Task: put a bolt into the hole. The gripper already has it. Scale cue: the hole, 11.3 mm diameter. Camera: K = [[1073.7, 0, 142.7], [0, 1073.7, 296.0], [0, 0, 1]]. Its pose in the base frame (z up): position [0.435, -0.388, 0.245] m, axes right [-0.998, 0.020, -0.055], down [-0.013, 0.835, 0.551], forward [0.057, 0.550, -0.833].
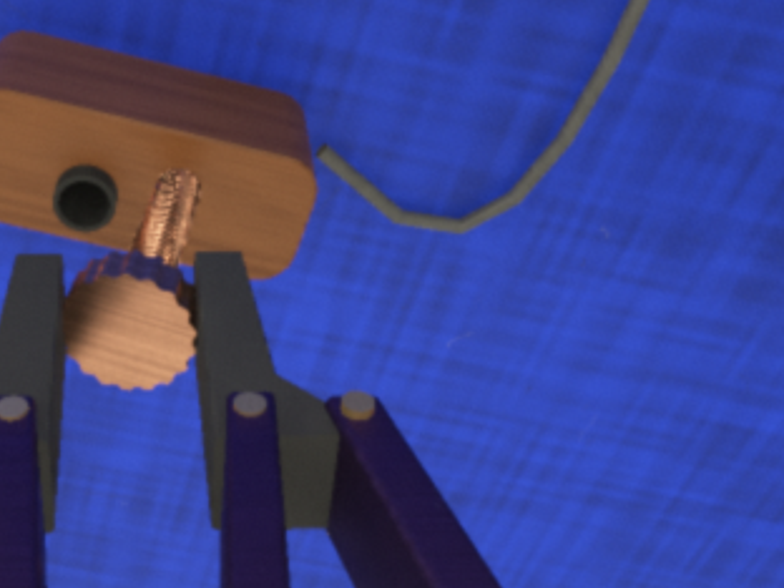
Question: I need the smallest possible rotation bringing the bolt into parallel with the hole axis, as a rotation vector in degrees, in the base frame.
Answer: [0, -8, 0]
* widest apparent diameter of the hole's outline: 52 px
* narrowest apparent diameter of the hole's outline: 45 px
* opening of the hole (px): (84, 204)
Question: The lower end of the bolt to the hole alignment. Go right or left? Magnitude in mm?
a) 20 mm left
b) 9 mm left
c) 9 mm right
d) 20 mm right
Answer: a
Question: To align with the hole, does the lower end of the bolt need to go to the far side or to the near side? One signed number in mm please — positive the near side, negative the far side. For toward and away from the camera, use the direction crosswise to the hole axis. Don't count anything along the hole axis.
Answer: -8
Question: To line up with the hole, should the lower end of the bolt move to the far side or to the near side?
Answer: far side
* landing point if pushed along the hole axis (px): (179, 183)
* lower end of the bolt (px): (179, 188)
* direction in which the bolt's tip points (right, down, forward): [0.19, -0.54, 0.82]
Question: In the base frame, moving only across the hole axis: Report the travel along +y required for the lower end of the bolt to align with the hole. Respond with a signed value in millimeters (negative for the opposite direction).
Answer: 5
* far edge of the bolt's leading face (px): (176, 207)
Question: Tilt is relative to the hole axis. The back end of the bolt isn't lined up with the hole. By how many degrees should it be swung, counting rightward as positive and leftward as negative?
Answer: +8°
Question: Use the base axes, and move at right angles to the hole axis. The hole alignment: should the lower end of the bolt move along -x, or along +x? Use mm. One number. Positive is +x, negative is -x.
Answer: 21
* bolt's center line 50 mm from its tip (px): (131, 319)
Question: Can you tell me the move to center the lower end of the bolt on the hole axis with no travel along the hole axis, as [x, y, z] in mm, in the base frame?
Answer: [20.6, 5.1, 0.0]
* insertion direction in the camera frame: [0.05, -0.55, 0.83]
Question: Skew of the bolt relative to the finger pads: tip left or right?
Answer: right
